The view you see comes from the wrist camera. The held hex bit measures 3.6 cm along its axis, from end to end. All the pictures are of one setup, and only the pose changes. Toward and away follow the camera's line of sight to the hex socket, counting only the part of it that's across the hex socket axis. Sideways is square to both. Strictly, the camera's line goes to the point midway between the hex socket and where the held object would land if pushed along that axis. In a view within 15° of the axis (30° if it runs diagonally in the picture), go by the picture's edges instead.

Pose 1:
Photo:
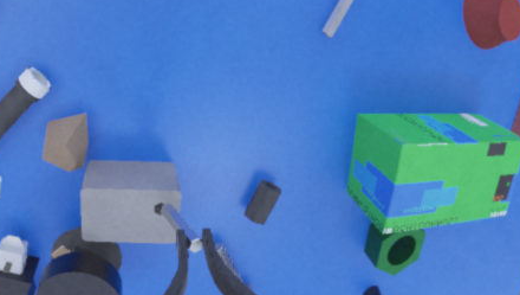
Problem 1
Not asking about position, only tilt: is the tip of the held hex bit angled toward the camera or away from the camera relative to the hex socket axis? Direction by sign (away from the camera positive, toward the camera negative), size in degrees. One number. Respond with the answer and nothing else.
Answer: 2

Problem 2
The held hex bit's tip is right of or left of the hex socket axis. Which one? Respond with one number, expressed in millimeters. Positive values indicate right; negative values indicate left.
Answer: 3

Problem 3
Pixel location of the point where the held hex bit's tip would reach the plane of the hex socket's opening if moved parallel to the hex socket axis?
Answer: [166, 205]

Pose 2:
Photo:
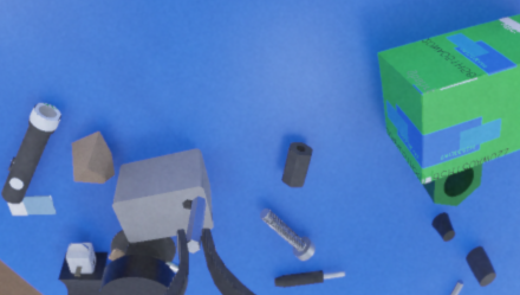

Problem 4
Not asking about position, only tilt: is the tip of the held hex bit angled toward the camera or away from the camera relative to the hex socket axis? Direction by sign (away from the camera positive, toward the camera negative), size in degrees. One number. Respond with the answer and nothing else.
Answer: 9

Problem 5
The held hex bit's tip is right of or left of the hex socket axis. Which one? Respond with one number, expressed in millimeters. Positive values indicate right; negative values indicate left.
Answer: 5

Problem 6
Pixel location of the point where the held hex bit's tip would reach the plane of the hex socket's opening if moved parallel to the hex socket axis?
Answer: [198, 189]

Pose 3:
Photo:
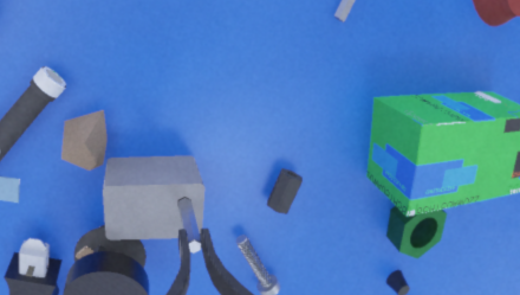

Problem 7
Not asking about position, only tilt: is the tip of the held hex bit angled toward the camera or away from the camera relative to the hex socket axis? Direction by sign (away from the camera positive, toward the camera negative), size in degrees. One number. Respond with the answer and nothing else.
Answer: 0

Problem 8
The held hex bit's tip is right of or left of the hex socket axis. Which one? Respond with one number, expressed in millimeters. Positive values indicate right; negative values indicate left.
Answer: 0

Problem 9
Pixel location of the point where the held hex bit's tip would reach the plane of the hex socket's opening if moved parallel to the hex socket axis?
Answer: [184, 203]

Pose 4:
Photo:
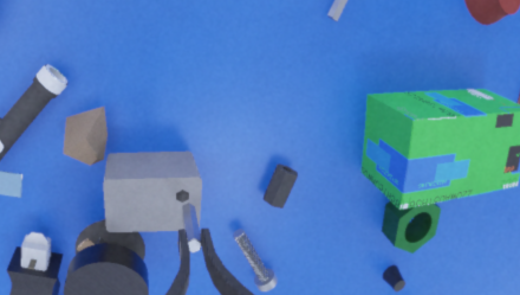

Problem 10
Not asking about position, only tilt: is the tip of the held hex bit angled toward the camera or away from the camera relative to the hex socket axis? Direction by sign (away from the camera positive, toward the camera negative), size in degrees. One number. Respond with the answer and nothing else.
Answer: 5

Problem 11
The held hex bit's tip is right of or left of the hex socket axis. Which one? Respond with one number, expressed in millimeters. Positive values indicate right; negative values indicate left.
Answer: 1

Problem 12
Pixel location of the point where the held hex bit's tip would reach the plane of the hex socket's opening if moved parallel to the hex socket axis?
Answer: [186, 200]

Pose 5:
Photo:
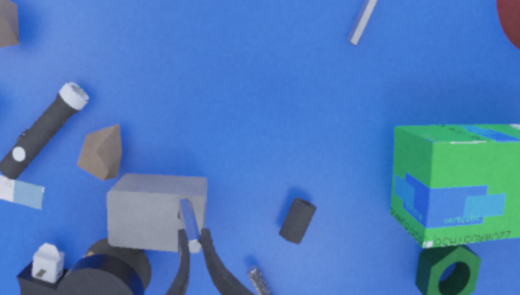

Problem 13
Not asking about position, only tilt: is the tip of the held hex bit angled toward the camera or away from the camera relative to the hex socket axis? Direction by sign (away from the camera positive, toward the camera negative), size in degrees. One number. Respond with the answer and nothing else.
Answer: -7

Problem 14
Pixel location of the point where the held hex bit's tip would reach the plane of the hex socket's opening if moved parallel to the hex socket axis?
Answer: [185, 202]

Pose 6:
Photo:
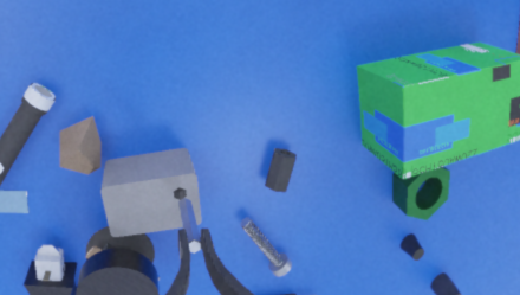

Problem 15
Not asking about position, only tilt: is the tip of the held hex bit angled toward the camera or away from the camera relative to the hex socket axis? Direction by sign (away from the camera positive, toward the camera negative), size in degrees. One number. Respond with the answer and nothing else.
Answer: 0

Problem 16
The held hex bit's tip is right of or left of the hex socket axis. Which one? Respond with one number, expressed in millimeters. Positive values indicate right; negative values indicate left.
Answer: 1

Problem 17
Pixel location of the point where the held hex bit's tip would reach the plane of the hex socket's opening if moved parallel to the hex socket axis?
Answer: [182, 193]

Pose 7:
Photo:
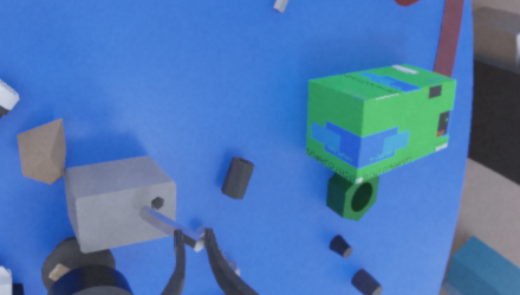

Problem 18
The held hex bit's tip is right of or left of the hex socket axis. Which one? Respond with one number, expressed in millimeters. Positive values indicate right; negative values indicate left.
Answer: -8

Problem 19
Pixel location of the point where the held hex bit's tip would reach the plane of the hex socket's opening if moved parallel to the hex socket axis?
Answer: [140, 208]

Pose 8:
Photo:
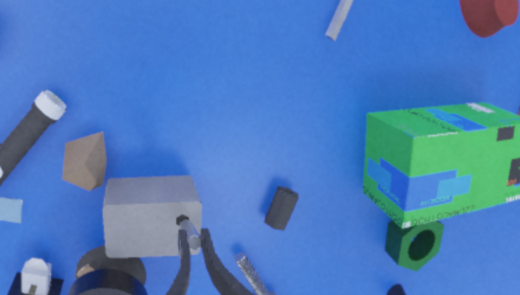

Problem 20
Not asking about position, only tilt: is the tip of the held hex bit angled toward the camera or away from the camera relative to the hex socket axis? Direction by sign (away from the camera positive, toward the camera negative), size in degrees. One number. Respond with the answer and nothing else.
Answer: 17

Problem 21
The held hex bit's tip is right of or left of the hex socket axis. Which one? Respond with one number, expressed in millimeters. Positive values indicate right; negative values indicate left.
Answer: 1

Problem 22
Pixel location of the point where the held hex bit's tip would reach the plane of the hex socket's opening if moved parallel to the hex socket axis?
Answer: [184, 222]
